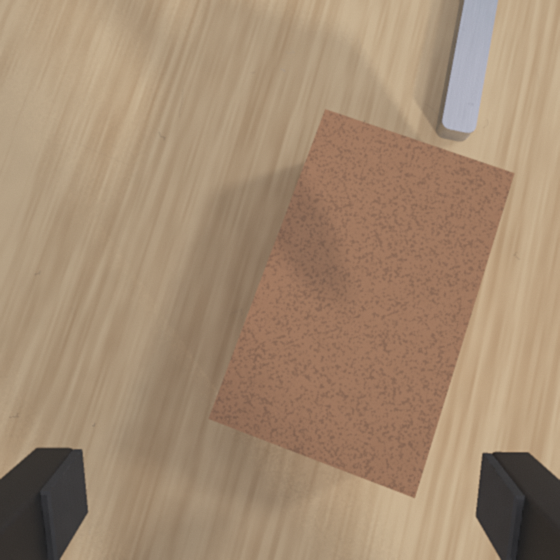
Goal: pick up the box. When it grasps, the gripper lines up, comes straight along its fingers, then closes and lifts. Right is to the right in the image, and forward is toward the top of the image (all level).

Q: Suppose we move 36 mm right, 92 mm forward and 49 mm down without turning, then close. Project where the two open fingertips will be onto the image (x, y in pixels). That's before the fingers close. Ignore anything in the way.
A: (253, 182) and (501, 183)

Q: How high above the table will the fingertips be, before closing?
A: 23 mm

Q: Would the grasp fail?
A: No.
